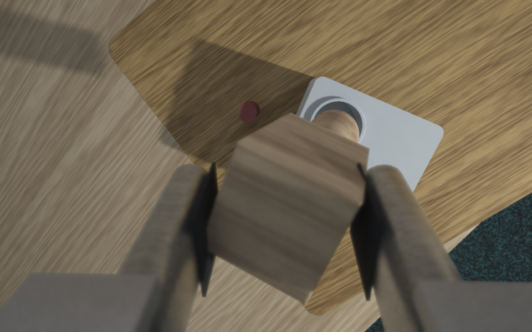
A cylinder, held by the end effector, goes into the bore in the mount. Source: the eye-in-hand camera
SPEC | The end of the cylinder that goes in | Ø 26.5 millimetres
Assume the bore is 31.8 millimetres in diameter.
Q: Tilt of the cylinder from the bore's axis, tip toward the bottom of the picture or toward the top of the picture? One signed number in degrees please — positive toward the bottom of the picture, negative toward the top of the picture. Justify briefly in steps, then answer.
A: Tip at (333, 134)
50 mm back along its center line: (319, 155)
If it were straight, that would be at (349, 150)
The difference has a component of 6.5 px toward the bottom of the picture
At about 2.4 px/mm, that's 6.5 / 2.4 = 2.7 mm
Its tail end leans asin(2.7 / 50) = 3° that way, so its tip points toward the top of the picture
So: -3
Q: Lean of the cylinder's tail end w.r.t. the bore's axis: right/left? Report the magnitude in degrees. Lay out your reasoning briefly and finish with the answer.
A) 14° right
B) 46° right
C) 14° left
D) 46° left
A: Tip at (333, 134)
50 mm back along its center line: (319, 155)
If it were straight, that would be at (349, 150)
The difference has a component of 29.5 px left
At about 2.46 px/mm, that's 29.5 / 2.46 = 12.0 mm
Its tail end leans asin(12.0 / 50) = 14° that way, so its tip points right
So: C
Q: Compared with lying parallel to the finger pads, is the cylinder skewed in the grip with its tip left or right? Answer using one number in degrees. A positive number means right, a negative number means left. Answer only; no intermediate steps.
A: +14
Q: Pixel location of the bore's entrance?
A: (337, 126)
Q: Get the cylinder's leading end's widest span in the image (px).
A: 49
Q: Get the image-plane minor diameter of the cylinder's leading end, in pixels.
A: 48
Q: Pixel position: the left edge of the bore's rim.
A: (312, 126)
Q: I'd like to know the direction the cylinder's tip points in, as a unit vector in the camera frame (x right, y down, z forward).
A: [0.29, -0.26, 0.92]
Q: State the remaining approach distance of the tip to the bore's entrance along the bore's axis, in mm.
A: Hard to tell when looking along the axis: probably 33 to 58 mm. A side view would help.
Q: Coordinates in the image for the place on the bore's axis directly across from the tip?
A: (346, 133)
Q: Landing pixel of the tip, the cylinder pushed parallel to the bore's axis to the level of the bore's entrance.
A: (326, 126)
